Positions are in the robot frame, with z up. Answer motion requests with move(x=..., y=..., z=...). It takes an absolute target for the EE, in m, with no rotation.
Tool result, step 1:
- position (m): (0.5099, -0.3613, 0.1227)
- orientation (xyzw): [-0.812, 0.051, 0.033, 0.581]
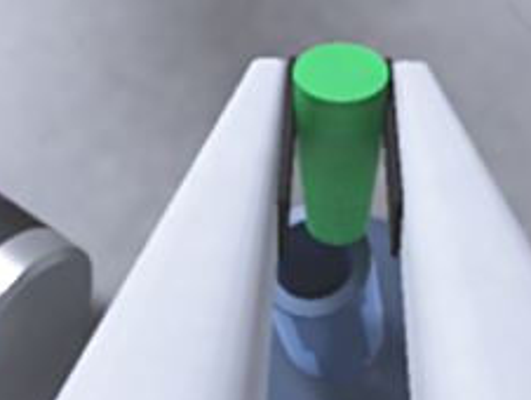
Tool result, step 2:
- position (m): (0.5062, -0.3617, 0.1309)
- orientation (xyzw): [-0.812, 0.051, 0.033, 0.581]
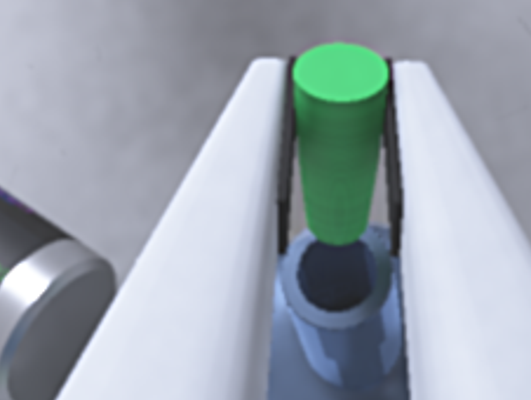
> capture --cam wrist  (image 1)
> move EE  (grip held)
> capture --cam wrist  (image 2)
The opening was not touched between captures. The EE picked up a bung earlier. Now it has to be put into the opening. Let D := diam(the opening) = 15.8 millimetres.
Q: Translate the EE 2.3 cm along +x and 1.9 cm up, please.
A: move(x=0.5292, y=-0.3617, z=0.1499)
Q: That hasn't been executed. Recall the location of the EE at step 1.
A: (0.5099, -0.3613, 0.1227)
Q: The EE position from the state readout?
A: (0.5062, -0.3617, 0.1309)
